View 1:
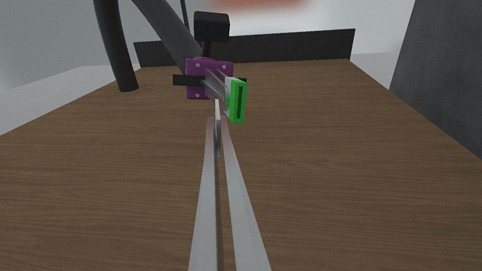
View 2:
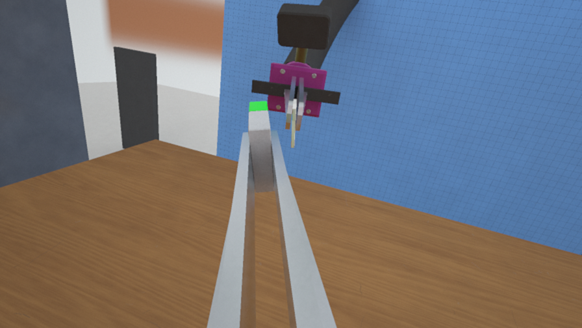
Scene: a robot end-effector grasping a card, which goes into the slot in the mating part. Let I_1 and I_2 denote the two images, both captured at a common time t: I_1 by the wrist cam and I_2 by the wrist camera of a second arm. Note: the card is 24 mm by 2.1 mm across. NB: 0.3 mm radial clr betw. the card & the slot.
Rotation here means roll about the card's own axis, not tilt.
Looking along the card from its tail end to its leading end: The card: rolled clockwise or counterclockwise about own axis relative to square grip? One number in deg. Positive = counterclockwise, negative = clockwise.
-5

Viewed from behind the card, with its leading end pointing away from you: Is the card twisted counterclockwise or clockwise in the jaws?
clockwise

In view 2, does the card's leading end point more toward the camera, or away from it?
toward

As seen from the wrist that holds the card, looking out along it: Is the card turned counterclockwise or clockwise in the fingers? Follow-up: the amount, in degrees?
5 degrees clockwise

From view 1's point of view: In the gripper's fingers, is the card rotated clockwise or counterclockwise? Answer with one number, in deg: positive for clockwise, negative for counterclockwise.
5
